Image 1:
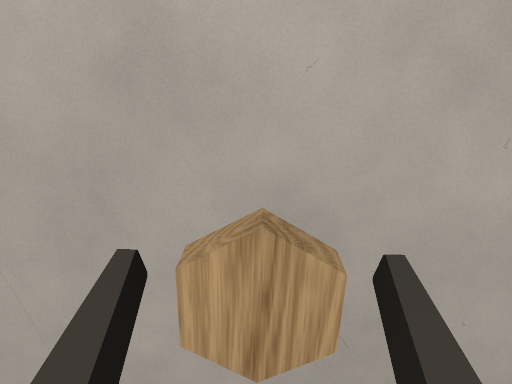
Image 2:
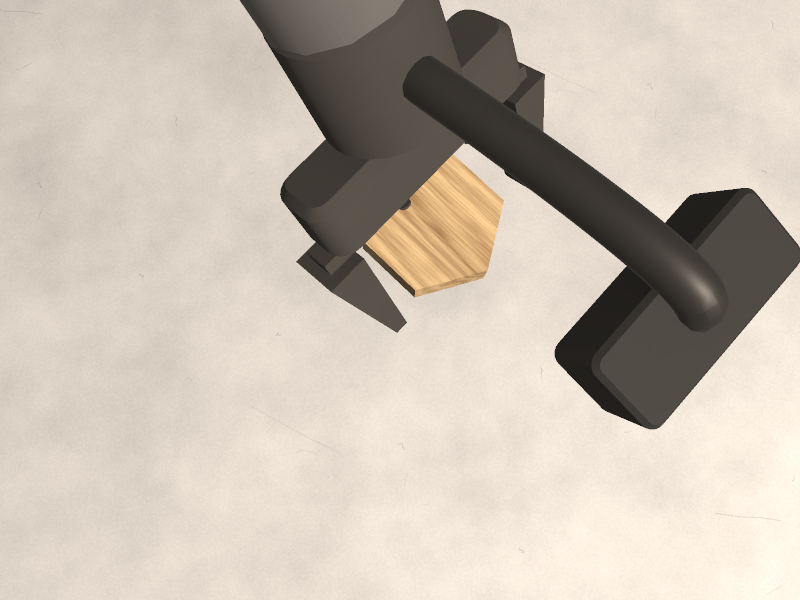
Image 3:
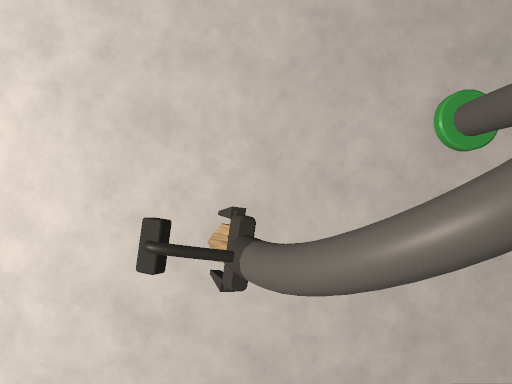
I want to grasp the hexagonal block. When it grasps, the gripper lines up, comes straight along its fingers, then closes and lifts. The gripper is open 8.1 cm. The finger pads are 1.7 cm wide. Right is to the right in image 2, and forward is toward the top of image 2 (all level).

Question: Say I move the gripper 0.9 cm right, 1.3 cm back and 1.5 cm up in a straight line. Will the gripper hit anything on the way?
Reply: No.
